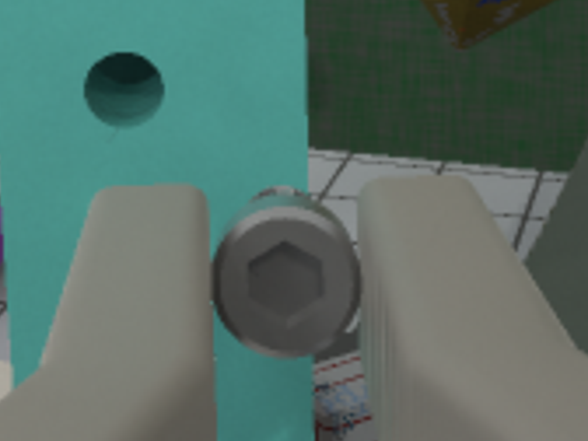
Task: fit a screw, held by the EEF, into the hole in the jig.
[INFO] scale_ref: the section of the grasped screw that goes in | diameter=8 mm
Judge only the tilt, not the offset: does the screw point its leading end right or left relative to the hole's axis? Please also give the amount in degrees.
Right, 2°

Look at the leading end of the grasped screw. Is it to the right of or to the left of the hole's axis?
Right

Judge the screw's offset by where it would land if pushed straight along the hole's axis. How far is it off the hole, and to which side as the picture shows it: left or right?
16 mm to the right

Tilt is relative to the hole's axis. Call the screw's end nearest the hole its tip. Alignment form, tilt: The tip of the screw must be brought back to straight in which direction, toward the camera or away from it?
The tip must be brought back 14° toward the camera.

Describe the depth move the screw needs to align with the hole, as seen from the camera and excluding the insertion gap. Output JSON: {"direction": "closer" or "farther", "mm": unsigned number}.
{"direction": "closer", "mm": 11}

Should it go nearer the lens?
Yes
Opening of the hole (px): (124, 90)
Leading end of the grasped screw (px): (281, 223)
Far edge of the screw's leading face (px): (282, 262)
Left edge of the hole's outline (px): (84, 91)
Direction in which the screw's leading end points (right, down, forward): [0.06, 0.03, 1.00]
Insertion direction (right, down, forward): [0.01, -0.21, 0.98]
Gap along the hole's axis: 9 mm
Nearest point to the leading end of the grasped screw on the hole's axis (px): (120, 122)
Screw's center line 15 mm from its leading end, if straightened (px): (291, 292)
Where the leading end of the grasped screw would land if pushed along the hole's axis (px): (276, 186)
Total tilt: 14°
